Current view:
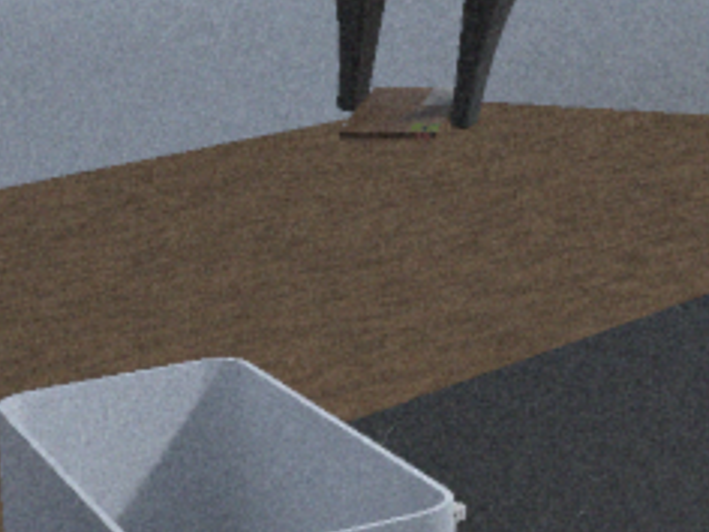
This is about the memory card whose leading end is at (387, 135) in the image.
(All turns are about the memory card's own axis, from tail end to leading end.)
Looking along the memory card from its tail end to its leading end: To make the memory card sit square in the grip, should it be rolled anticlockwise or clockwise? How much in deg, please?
8 deg anticlockwise
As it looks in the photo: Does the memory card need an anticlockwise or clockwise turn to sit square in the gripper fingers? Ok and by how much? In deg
8 deg clockwise
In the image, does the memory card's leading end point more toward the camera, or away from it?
toward
